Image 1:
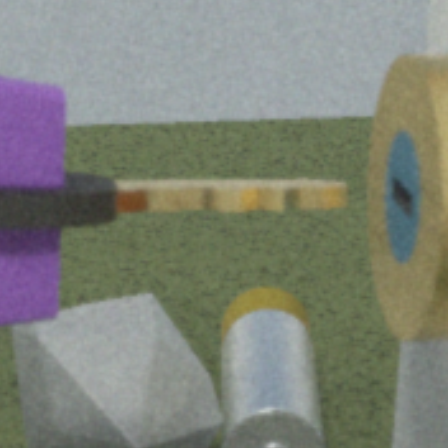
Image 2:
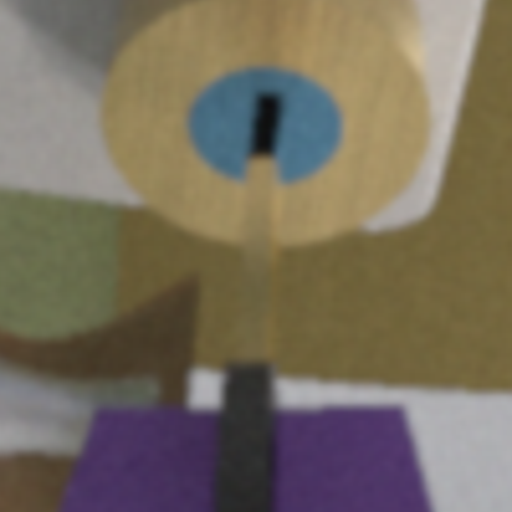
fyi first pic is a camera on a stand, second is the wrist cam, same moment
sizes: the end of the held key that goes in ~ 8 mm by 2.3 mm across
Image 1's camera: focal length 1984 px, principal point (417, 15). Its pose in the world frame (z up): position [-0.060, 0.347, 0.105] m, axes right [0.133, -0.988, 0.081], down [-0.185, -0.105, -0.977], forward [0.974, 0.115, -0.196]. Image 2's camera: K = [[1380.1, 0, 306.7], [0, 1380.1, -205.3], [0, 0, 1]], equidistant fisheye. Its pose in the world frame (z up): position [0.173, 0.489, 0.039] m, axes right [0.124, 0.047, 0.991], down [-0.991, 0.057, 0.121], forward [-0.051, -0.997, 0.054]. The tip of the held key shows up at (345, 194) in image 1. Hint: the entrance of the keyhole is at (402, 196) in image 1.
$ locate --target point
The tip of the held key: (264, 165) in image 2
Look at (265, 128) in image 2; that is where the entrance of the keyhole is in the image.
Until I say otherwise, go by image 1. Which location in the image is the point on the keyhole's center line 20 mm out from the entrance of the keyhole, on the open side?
(210, 196)
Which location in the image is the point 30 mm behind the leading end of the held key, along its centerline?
(53, 198)
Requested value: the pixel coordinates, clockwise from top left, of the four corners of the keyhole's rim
(393, 173), (413, 196), (411, 221), (391, 196)
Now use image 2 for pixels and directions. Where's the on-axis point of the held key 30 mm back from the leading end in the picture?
(253, 459)
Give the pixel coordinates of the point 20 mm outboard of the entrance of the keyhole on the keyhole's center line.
(258, 288)
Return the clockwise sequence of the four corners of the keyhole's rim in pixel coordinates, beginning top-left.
(256, 90), (286, 93), (274, 164), (245, 161)
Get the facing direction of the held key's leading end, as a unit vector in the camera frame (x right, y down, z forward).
[0.00, -0.50, 0.87]
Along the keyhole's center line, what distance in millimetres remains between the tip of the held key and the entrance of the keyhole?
6 mm
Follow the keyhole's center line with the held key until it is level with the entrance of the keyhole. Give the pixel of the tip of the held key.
(266, 122)
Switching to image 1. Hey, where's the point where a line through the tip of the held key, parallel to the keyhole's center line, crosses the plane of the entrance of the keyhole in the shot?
(400, 194)
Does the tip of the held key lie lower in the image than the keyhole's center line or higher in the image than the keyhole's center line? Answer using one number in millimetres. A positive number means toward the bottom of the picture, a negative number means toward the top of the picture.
0
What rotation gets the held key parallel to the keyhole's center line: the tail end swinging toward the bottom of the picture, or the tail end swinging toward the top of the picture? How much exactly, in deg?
Up, 1°
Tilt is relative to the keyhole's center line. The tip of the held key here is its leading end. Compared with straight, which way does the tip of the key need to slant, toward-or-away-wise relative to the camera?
Toward the camera
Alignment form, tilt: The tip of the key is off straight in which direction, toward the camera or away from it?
The tip is off straight by 4° away from the camera.
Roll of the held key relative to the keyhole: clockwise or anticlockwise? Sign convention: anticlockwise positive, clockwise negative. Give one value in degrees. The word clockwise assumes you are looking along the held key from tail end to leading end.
9
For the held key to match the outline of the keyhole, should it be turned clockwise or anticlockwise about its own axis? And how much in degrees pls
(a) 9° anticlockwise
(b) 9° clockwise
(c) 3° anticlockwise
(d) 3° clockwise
b
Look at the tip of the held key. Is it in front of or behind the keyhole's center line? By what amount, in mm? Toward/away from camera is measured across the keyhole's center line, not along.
Behind, 1 mm
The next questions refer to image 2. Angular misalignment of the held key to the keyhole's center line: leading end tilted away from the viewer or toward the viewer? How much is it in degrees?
Toward, 4°
